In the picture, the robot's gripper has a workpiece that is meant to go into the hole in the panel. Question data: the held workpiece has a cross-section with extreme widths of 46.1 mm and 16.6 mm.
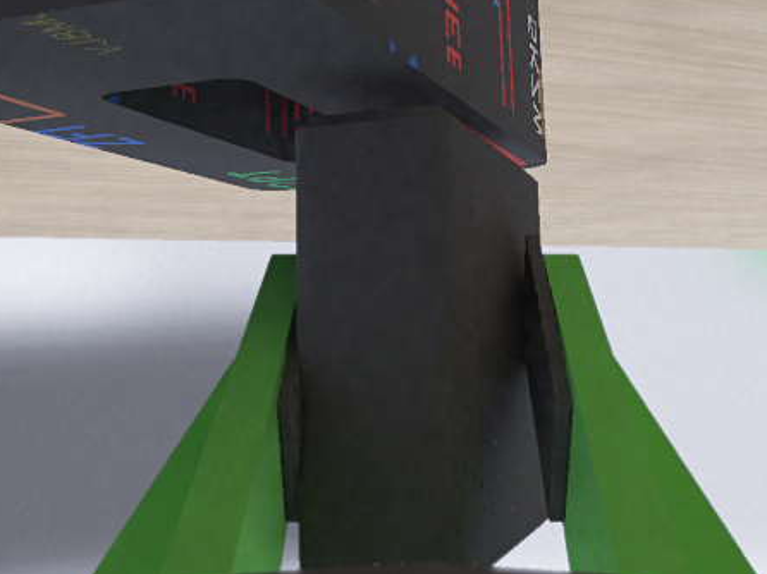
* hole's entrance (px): (270, 128)
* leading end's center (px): (433, 149)
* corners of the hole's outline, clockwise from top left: (89, 95), (241, 75), (404, 152), (290, 163)
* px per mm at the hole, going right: 8.2
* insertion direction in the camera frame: [-0.04, -0.99, 0.16]
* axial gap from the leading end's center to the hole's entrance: 4 mm
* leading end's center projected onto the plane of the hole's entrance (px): (432, 114)
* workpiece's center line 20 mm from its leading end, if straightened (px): (440, 320)
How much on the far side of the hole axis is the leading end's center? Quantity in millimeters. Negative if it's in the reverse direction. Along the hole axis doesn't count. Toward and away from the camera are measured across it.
-6
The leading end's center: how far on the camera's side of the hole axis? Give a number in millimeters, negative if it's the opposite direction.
6
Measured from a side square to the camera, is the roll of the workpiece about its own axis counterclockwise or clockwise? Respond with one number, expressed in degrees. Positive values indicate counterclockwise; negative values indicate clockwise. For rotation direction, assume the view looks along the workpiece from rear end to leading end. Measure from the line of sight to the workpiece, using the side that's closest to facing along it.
17
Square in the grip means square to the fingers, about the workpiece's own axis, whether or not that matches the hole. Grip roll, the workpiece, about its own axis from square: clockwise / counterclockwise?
counterclockwise
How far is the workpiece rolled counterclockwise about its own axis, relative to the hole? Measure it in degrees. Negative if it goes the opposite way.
-1
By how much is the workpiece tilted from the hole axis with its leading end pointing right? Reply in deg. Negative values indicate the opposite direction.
0
